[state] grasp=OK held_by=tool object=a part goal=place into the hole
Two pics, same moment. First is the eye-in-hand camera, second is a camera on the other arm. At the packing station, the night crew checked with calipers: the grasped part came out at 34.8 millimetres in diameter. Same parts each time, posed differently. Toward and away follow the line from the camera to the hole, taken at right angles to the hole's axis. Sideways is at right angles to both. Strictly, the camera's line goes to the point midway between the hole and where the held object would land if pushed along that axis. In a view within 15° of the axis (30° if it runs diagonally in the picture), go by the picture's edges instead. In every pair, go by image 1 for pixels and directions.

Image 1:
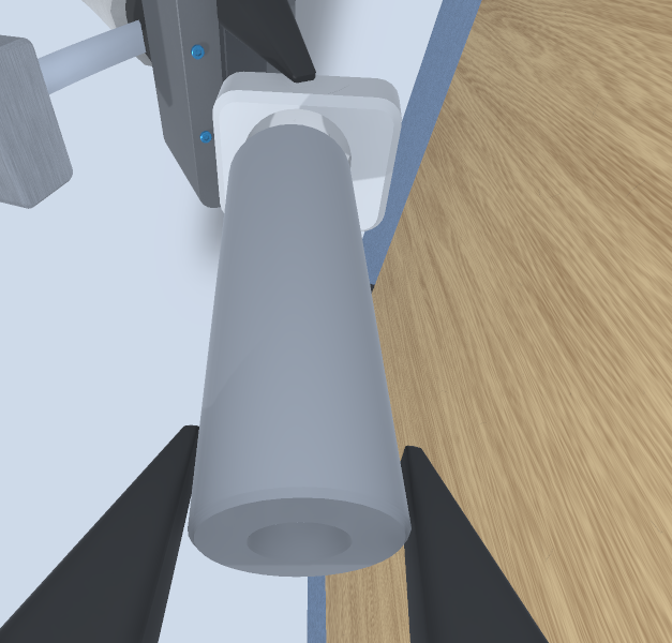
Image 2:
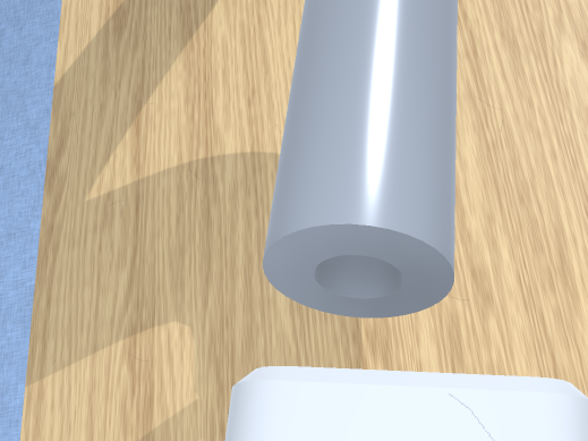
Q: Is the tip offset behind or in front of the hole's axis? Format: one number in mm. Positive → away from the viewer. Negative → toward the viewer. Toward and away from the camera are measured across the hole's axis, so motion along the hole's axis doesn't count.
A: -6.7
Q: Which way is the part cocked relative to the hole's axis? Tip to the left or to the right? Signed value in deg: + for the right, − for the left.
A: -6
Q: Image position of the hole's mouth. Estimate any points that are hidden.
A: [296, 161]
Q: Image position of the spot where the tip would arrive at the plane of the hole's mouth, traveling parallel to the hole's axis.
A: [295, 142]

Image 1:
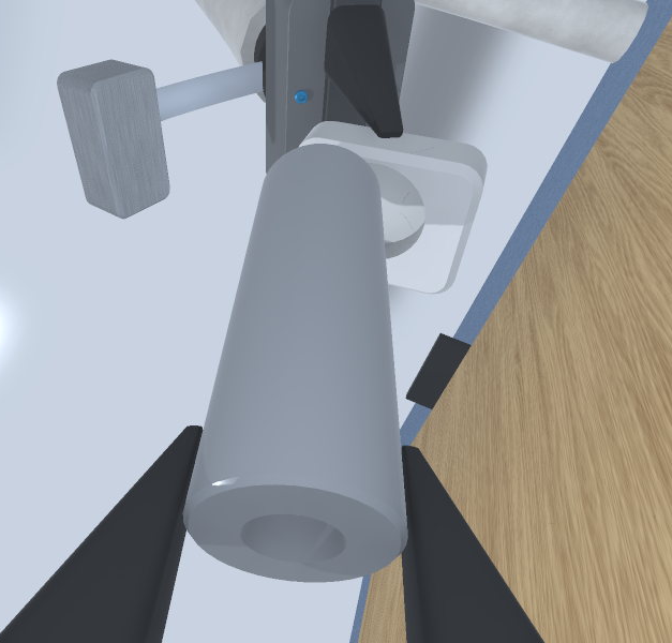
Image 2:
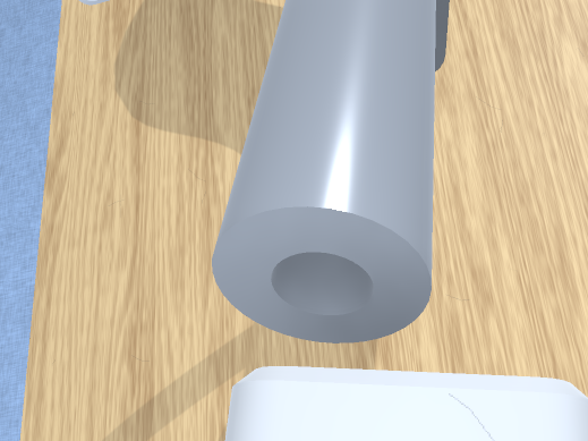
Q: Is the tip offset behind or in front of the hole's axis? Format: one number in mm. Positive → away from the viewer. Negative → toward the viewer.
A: -6.6
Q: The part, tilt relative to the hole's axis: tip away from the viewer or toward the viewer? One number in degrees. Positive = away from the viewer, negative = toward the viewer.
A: +5
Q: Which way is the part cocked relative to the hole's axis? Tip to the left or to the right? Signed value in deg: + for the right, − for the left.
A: -14
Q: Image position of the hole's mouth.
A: [369, 214]
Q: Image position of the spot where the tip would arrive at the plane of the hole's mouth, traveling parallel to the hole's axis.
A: [336, 175]

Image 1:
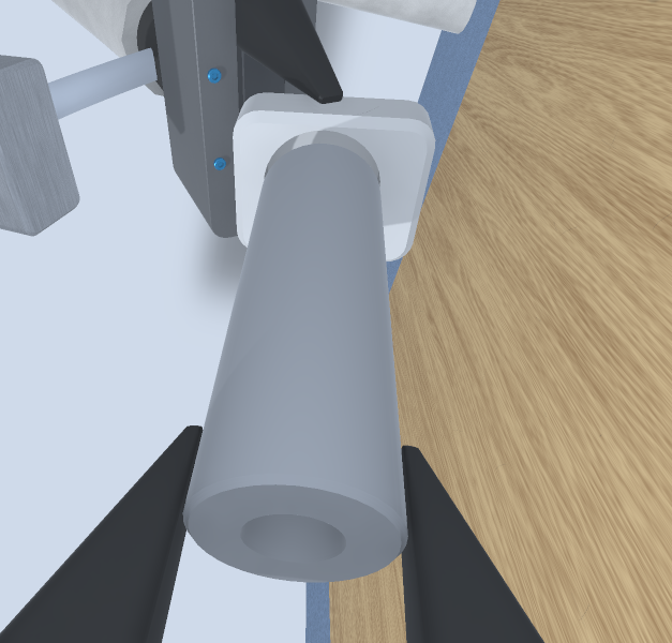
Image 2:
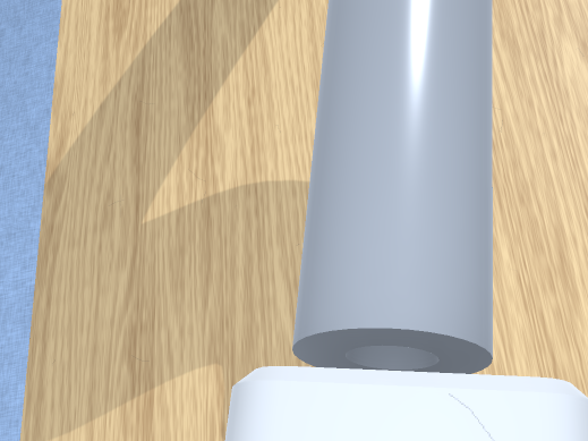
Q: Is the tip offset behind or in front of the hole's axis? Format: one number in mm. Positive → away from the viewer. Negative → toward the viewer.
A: 0.0
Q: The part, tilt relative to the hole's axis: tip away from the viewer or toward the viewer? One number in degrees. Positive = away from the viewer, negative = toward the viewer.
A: 0
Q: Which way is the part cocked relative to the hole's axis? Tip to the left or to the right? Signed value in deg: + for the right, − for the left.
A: 0
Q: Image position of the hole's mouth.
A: [321, 186]
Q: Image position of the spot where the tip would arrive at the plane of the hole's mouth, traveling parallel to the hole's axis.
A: [321, 186]

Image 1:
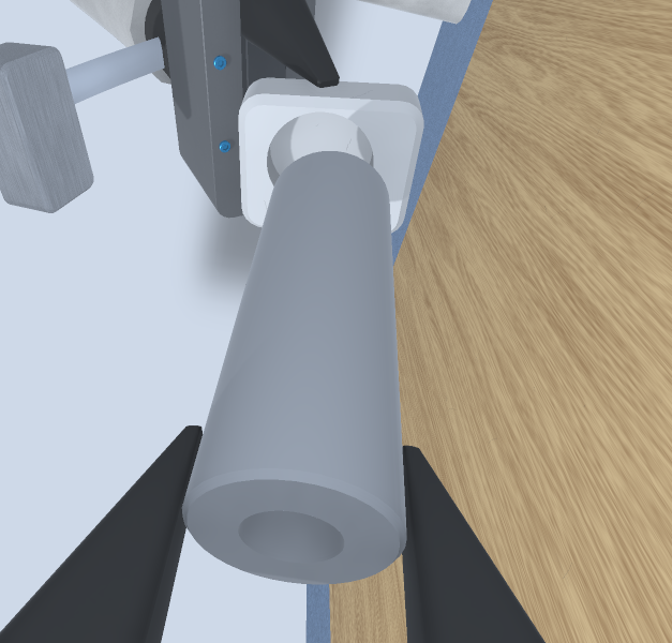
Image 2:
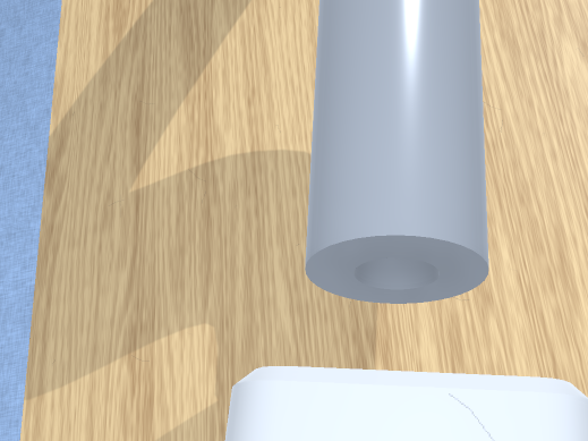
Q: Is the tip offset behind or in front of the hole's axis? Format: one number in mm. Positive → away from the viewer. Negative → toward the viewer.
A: 0.0
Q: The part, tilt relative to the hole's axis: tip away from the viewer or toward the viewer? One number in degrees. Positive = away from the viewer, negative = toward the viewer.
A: +2
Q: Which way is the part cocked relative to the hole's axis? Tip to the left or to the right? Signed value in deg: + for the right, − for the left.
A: +2
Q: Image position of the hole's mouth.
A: [319, 164]
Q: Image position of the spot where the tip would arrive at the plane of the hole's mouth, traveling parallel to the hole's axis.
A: [331, 165]
